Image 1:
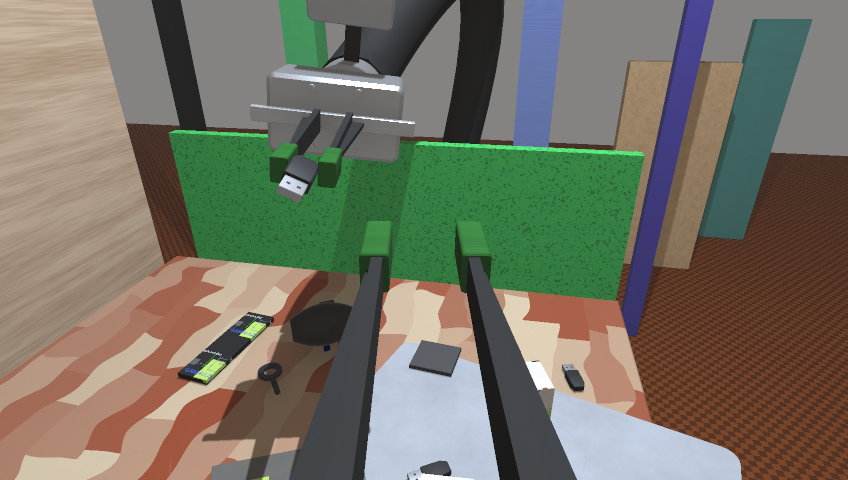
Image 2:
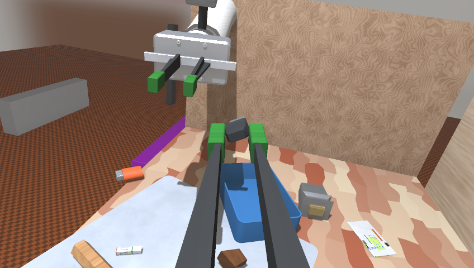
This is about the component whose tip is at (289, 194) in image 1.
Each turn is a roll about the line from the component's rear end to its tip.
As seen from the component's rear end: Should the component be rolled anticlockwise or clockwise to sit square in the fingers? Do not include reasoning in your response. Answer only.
clockwise
